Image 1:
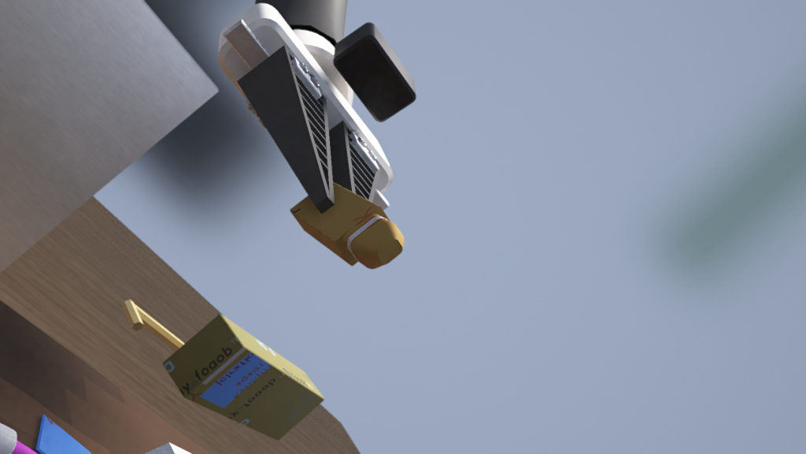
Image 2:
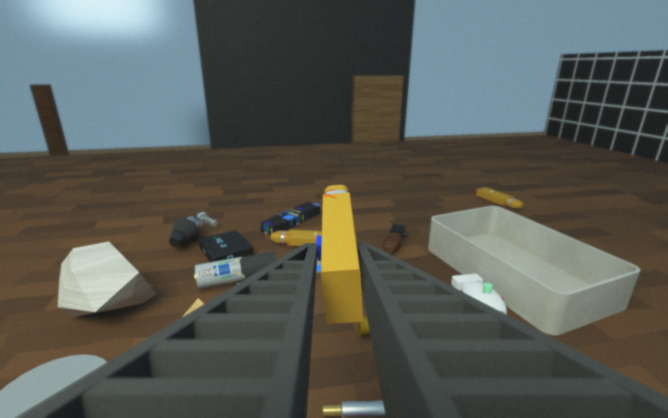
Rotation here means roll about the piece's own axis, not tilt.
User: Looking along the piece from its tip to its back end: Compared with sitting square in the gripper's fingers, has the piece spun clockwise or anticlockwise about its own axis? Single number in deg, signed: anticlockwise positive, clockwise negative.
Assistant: -5.0
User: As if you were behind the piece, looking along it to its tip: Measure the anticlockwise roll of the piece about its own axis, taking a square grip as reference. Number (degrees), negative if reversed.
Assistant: +5.0
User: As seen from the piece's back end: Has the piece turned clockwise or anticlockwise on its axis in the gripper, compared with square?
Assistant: anticlockwise
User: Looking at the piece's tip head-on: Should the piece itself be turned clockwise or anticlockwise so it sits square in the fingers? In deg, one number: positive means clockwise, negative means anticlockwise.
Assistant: -5.0
